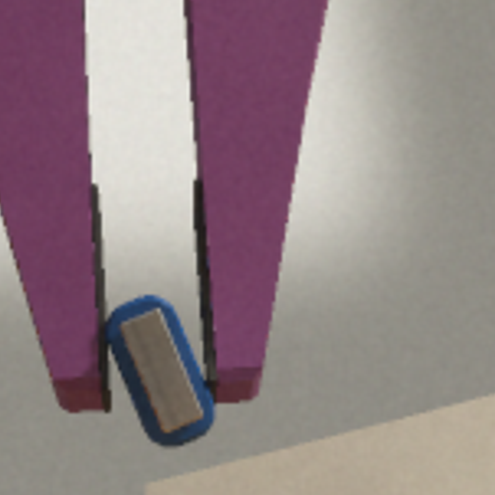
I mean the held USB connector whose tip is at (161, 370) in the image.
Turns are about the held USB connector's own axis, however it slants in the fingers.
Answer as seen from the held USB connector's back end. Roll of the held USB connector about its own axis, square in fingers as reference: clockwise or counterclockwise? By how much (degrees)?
clockwise, 19°
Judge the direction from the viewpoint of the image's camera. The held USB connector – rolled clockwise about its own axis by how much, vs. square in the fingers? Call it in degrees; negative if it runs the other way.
-19
